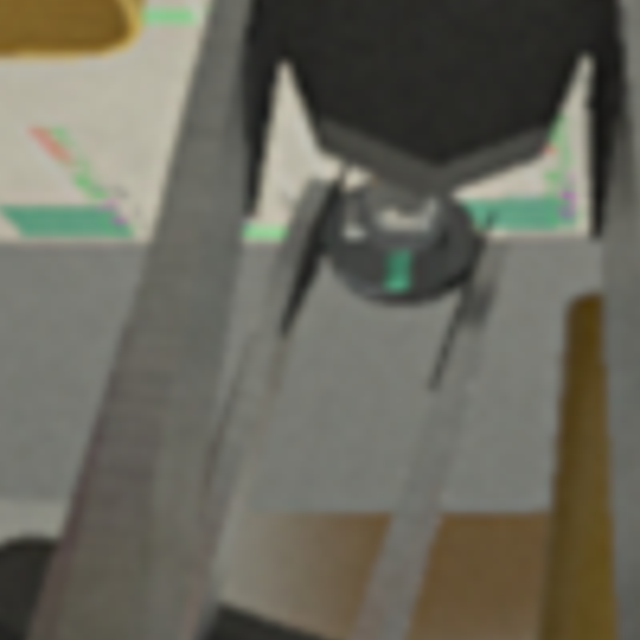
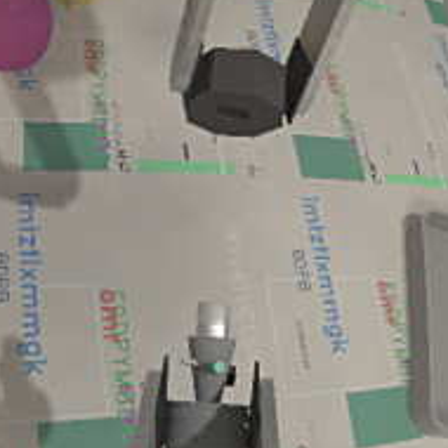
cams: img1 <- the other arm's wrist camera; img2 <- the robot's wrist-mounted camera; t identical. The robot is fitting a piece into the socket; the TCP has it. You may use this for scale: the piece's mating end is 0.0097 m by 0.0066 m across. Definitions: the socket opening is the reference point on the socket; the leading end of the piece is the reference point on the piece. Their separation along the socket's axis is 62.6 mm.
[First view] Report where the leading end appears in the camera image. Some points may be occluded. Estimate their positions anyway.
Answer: (402, 195)
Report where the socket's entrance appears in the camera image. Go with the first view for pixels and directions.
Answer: (424, 63)
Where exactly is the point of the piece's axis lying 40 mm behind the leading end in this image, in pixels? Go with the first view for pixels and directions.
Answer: (400, 246)
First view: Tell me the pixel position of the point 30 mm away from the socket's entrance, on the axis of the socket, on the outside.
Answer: (415, 133)
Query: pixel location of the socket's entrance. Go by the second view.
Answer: (232, 113)
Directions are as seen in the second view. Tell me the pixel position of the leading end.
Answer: (214, 304)
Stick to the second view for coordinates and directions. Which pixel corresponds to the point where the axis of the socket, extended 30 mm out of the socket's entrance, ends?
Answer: (225, 200)
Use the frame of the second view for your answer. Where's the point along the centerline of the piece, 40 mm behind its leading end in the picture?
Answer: (205, 442)
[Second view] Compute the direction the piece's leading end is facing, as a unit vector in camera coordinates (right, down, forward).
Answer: [0.06, -0.98, 0.16]
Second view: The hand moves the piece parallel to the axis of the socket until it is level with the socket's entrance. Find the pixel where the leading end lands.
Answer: (231, 111)
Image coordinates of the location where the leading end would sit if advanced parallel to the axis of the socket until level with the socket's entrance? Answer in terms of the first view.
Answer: (417, 70)
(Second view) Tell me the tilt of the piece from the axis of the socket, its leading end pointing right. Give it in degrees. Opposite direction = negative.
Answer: -1
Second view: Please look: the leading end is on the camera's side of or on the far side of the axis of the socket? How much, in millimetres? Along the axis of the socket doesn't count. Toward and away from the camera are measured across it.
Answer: Camera's side, 1 mm
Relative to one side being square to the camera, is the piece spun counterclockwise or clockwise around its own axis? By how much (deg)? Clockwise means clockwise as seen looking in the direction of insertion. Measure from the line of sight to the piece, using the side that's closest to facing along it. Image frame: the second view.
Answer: Unclear from this view: probably between 24° clockwise and 10° counterclockwise. I'd look again from closer, or from another side.
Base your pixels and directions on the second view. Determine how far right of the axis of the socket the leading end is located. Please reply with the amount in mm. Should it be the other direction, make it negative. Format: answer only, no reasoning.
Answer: -1
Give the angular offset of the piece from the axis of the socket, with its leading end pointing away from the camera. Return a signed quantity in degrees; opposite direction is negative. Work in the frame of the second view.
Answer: -1
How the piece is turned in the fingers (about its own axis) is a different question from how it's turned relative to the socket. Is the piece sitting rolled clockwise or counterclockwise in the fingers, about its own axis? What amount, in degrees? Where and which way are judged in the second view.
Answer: Clockwise, 14°
